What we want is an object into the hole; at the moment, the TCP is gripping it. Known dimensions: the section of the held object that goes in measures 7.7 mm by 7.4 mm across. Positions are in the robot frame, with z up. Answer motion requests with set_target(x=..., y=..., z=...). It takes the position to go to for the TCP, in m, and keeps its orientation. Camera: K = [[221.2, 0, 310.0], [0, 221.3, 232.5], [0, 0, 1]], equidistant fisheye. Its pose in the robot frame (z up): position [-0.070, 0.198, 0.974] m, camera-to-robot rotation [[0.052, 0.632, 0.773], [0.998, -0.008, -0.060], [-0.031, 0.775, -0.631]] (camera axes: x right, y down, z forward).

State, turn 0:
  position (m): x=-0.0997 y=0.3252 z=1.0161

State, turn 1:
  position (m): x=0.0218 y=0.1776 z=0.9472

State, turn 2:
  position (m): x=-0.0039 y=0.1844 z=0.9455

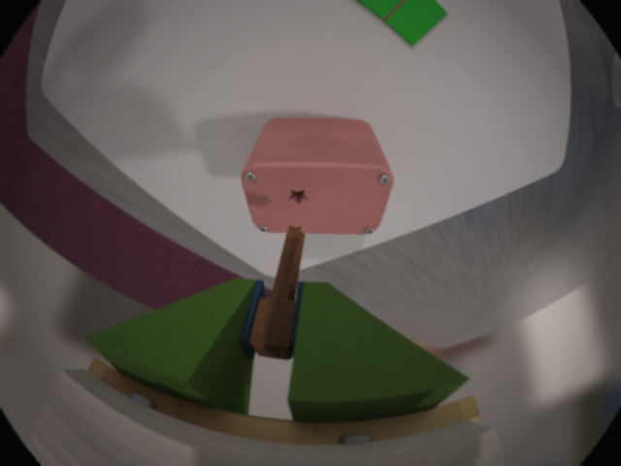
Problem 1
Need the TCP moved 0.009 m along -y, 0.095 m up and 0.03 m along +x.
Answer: set_target(x=0.0261, y=0.1754, z=1.0405)
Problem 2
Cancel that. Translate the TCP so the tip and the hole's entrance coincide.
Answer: set_target(x=-0.0077, y=0.1845, z=0.9285)
